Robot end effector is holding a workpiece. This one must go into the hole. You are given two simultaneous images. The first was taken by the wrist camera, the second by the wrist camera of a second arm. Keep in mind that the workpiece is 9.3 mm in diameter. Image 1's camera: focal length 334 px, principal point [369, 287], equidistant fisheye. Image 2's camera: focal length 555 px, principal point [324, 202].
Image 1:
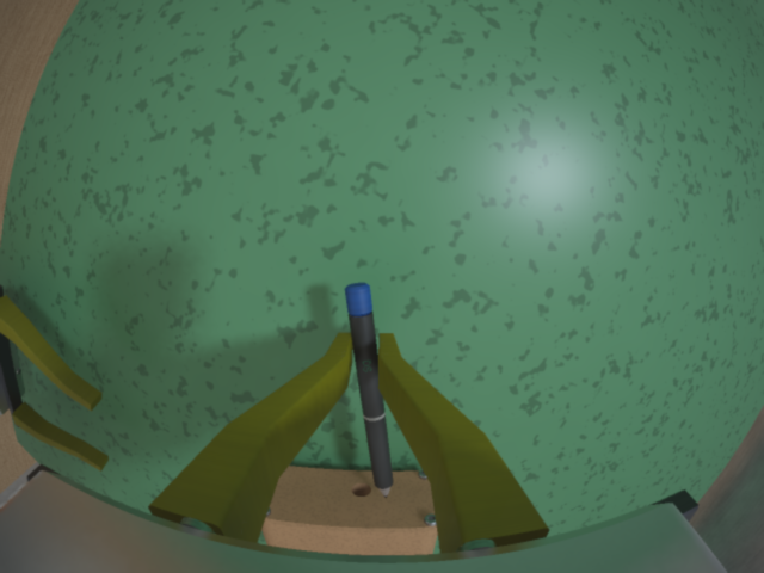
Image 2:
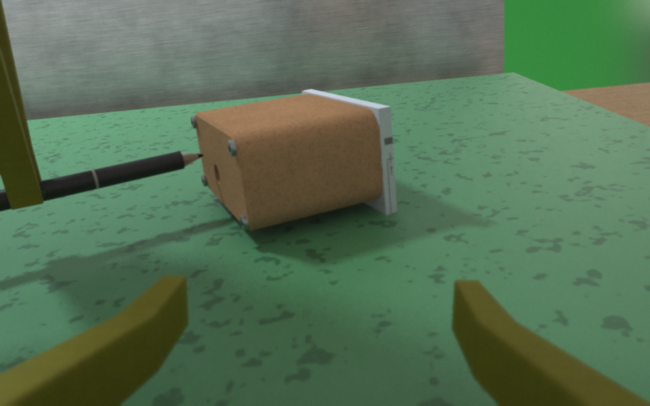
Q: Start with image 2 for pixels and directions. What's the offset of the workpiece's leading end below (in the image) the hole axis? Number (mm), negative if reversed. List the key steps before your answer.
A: Leading end at [203, 155], hole at [217, 174]
Gap along the axis ≈ 3.1 mm
Pushed straight in, it lands at [208, 153]
Its miss has a component of 21.3 px toward the top of the picture
Scale that way ≈ 1.97 px/mm
Offset = 21.3 / 1.97 = 10.8 mm
Answer: -10.8

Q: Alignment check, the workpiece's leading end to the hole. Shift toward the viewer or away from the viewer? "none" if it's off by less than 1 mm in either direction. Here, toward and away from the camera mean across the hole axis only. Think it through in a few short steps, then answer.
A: Image 2: leading end at [203, 155], hole at [217, 174]
Image 1: leading end at [385, 497], hole at [361, 489]
Let g be the gap along the axis, d the offset away from image 2's camera, and s the offset downward in image 2
s ≈ -10.8 mm
In image 2 it looks 4.9 mm out along the axis: 0.98 g + 0.18 d = 4.9
In image 1 it looks 12.1 mm across the axis (right is positive): 0.98 d - 0.18 s = 12.1
Solving: g = 3.1 mm, d = 10.4 mm
Answer: toward

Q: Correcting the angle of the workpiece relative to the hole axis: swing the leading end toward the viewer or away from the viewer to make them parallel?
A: toward

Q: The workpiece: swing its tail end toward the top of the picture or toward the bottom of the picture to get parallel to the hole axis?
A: up
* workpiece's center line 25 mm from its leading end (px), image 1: [380, 462]
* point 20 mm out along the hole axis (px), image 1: [361, 463]
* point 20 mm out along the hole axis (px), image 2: [177, 182]
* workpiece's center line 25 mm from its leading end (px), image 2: [154, 165]
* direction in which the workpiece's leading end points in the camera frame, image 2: [0.85, -0.25, 0.46]
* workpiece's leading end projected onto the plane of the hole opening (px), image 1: [385, 501]
